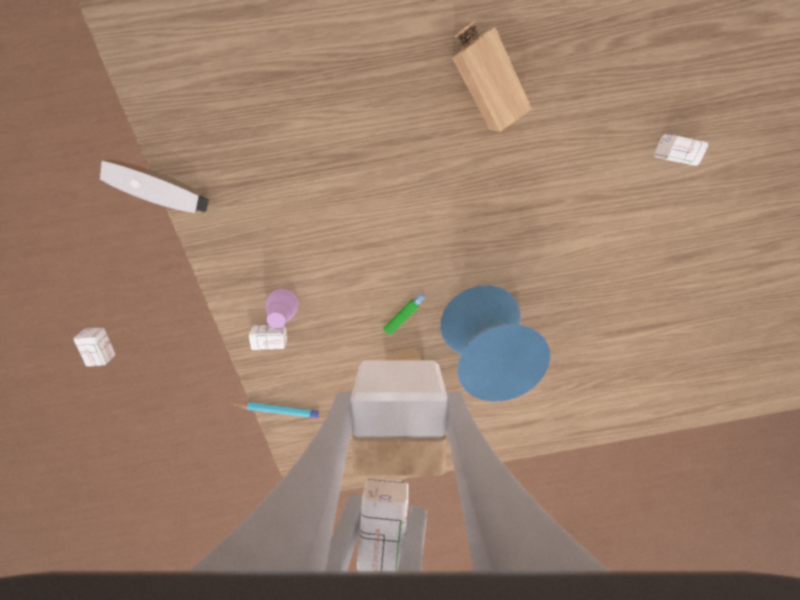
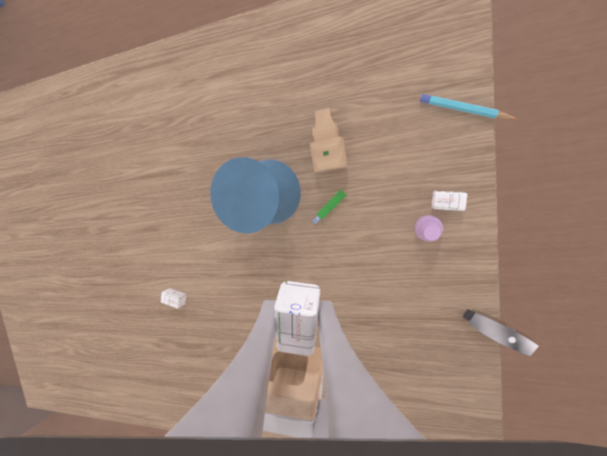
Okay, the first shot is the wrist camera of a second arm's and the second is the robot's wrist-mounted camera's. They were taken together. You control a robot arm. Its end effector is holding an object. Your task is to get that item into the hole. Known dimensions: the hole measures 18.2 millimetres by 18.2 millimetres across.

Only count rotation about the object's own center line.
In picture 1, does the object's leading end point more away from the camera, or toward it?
Toward

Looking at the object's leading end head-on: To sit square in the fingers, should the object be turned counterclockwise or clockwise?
Clockwise
